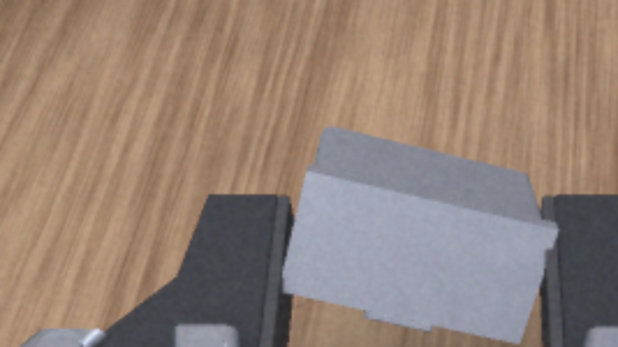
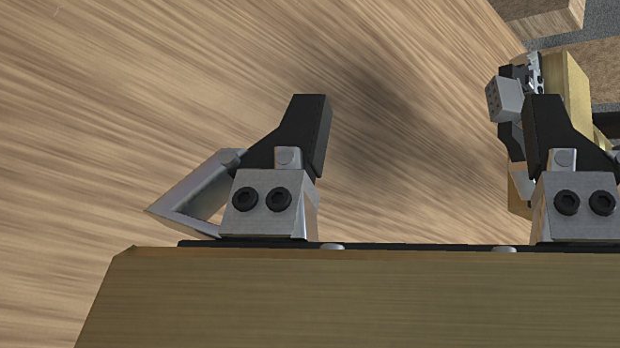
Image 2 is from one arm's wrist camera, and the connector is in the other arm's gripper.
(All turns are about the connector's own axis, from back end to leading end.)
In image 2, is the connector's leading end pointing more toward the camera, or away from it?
Toward
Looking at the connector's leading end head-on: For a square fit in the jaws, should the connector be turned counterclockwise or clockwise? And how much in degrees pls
15 deg clockwise
